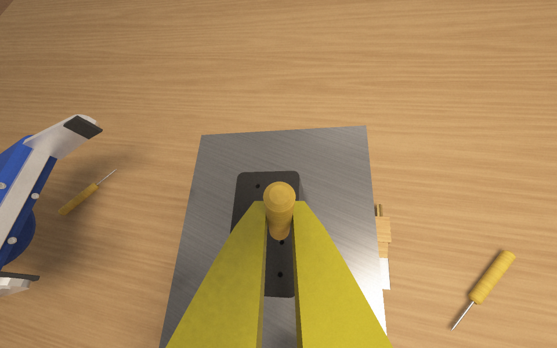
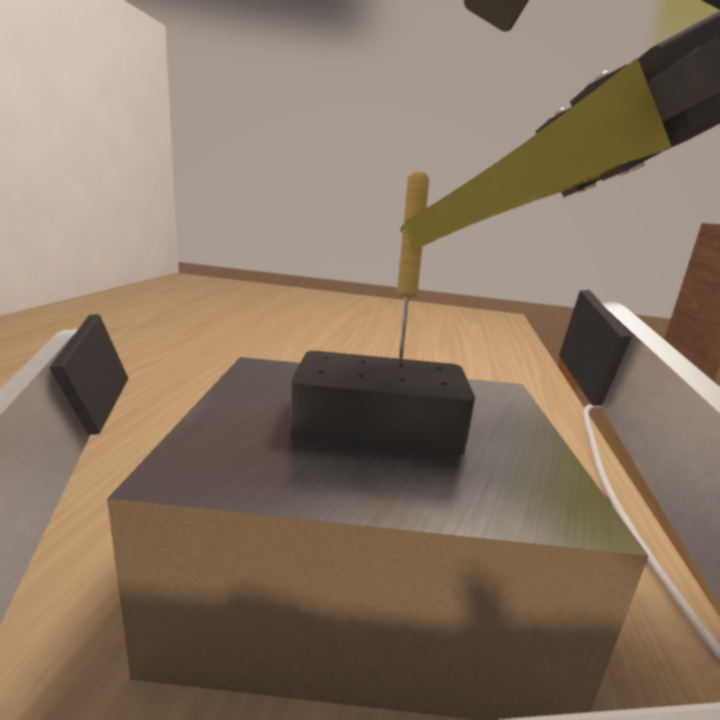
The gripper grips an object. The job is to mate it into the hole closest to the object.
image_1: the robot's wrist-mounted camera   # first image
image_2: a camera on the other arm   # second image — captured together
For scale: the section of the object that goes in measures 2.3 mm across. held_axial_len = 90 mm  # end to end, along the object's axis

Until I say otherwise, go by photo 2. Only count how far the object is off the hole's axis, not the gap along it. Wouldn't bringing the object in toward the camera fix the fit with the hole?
No
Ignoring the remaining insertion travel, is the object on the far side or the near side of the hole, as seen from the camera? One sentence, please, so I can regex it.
It is on the near side.
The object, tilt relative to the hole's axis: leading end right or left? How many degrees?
Right, 1 deg
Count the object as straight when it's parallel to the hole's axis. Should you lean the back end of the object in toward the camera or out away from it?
toward
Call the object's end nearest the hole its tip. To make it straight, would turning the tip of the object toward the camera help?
No
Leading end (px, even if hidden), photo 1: (279, 240)
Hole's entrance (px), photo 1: (281, 242)
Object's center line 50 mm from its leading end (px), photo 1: (279, 223)
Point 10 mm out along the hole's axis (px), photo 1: (278, 239)
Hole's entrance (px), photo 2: (401, 365)
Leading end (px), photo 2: (400, 363)
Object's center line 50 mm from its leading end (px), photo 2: (410, 260)
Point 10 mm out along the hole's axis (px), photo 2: (403, 346)
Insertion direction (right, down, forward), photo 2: [-0.08, 0.94, 0.34]
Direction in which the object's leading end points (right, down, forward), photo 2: [-0.08, 0.98, 0.16]
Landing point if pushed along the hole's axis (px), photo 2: (400, 365)
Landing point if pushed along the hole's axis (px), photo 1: (279, 240)
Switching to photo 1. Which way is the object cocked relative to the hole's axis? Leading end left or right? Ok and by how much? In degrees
Left, 11 deg
